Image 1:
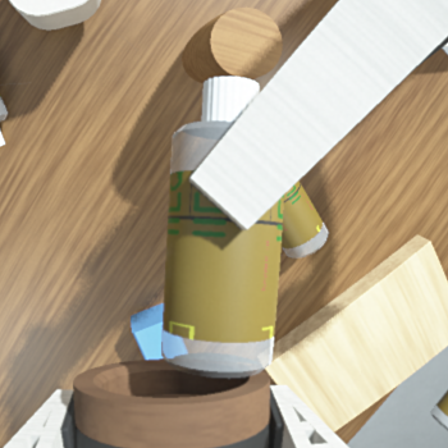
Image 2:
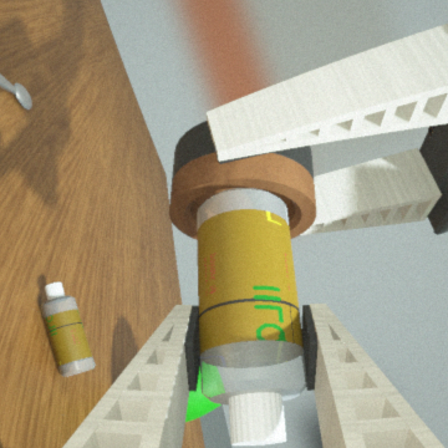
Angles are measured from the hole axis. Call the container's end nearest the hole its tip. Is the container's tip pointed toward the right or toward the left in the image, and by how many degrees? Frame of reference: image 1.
Toward the left, 4°
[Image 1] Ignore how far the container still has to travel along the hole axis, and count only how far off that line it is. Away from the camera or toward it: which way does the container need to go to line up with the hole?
toward
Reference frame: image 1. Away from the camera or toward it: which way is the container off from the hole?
away
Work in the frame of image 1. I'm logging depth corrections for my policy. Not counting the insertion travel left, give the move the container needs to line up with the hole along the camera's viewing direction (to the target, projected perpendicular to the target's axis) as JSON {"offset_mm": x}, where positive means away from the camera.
{"offset_mm": -0.7}
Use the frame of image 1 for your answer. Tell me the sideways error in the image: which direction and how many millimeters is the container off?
Right, 11.1 mm
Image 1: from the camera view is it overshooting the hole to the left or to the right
to the right
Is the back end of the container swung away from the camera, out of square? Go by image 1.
No
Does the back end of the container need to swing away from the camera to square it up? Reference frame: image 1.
Yes
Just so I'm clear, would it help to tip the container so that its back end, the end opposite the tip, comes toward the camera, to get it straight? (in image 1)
No
